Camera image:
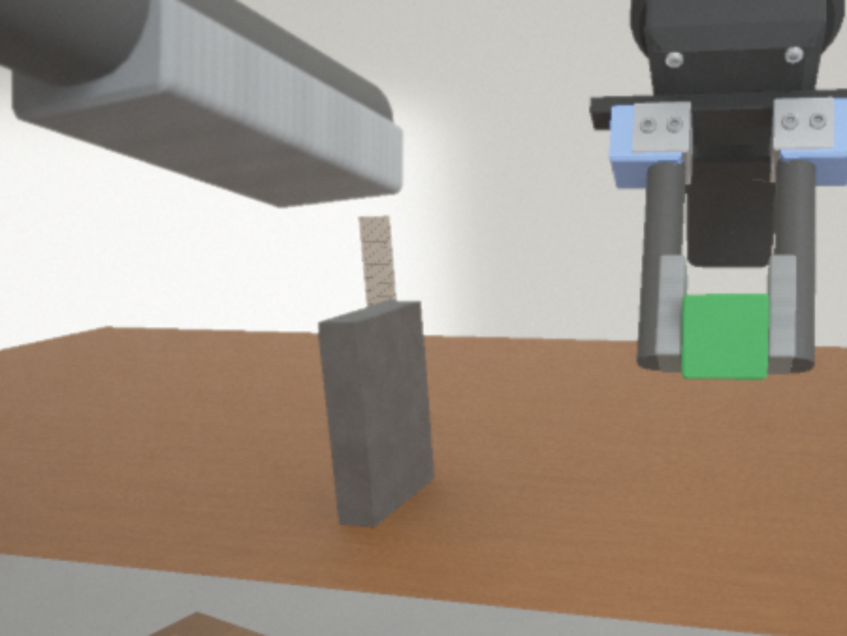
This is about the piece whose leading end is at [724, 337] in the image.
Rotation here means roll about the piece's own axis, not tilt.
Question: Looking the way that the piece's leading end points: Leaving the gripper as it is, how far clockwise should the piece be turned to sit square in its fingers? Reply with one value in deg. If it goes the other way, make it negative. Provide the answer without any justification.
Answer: -0.7
